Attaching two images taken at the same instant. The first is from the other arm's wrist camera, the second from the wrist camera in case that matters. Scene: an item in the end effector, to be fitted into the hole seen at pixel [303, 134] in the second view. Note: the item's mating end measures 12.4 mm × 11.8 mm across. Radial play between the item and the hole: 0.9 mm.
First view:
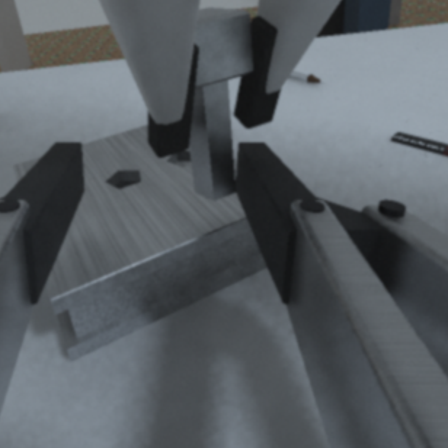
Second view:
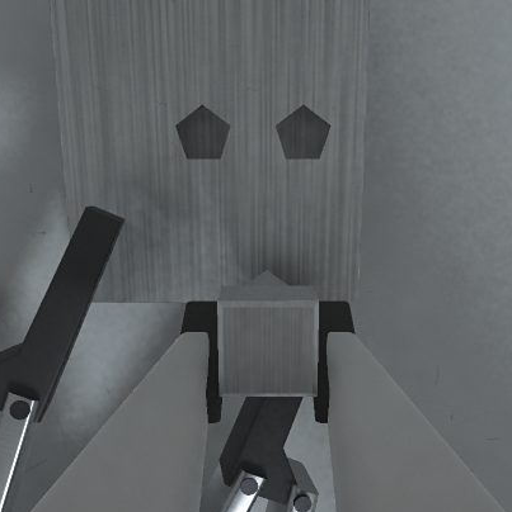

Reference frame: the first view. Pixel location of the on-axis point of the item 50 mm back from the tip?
(200, 24)
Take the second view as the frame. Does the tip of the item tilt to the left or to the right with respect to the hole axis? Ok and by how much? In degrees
Left, 0.7°
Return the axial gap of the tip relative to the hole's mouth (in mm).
10.1 mm
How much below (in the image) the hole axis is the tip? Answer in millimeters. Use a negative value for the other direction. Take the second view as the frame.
40.6
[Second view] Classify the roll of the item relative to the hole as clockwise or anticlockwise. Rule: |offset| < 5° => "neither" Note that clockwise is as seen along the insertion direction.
neither
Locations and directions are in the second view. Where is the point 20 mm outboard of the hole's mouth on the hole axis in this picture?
(307, 133)
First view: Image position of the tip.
(215, 190)
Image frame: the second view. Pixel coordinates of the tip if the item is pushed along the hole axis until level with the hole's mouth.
(267, 285)
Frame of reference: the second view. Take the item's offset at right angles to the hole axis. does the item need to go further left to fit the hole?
no
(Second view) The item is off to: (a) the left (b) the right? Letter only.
a
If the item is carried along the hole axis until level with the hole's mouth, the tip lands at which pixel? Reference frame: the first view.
(218, 217)
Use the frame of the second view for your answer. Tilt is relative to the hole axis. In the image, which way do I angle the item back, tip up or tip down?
Tip up
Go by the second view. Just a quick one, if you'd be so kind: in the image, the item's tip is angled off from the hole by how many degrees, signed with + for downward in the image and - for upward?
+2.3°
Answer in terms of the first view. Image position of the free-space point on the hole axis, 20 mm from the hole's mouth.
(179, 112)
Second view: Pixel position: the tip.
(266, 294)
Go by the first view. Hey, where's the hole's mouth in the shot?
(184, 157)
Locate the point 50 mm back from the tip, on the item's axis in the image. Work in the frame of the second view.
(268, 347)
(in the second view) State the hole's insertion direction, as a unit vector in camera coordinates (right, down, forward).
[0.01, -0.26, 0.96]
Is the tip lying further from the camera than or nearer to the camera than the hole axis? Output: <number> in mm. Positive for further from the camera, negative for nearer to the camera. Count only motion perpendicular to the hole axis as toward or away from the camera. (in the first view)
-40.5
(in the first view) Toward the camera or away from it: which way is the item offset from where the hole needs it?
Toward
